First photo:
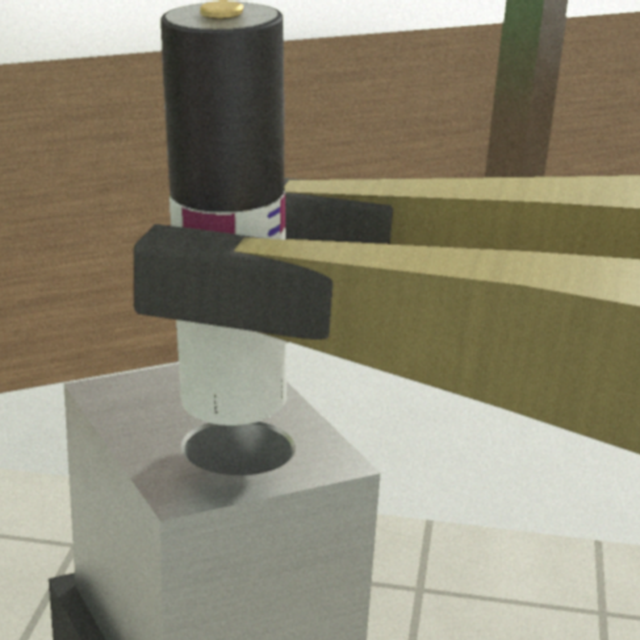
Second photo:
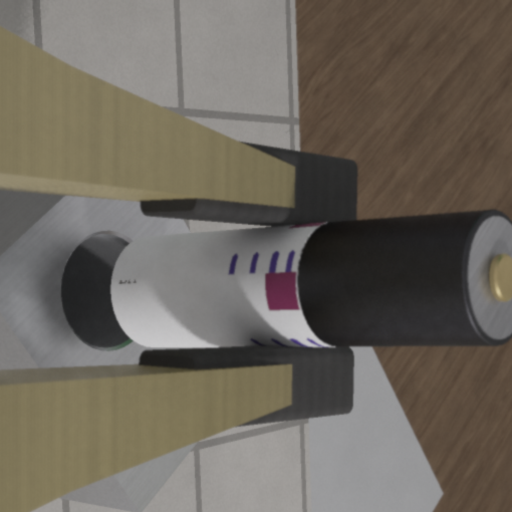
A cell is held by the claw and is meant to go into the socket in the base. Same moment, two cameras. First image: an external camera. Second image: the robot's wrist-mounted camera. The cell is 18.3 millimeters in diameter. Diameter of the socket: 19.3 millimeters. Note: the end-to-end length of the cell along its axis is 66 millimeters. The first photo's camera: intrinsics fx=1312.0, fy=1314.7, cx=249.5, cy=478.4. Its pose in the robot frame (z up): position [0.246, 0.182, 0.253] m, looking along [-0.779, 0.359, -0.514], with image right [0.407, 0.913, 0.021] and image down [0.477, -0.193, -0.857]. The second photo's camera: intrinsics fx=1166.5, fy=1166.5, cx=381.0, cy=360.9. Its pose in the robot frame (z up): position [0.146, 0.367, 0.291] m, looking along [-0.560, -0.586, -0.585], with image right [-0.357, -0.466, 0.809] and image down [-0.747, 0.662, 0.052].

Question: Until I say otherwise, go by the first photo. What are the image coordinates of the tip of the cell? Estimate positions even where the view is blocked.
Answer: (233, 399)

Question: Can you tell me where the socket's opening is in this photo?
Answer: (238, 446)

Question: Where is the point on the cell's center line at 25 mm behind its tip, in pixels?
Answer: (229, 266)

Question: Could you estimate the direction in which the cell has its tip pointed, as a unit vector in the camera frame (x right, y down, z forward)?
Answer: [0.02, 0.84, 0.55]

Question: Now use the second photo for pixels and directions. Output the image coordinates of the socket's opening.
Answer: (109, 291)

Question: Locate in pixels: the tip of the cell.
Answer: (150, 291)

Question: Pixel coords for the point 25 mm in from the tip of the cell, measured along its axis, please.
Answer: (267, 287)

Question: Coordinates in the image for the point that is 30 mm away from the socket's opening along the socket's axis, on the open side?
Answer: (240, 294)

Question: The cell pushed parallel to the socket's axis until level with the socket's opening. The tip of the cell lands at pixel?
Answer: (113, 291)

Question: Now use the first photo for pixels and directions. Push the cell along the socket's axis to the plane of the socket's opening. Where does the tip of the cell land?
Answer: (233, 445)

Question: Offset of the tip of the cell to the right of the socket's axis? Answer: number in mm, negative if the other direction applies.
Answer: -0.9

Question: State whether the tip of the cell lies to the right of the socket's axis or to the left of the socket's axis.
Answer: Left

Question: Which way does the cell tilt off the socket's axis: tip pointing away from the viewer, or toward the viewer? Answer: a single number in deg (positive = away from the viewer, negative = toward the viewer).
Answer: 2

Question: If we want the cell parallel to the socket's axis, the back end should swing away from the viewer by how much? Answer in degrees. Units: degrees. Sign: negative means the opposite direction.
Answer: 2

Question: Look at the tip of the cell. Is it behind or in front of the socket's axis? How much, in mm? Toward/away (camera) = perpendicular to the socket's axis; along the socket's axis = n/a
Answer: 0.2 mm behind

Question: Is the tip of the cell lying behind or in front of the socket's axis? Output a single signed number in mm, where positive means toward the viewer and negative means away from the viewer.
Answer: -0.2

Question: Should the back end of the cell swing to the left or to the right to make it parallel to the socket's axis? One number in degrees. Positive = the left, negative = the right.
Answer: -2
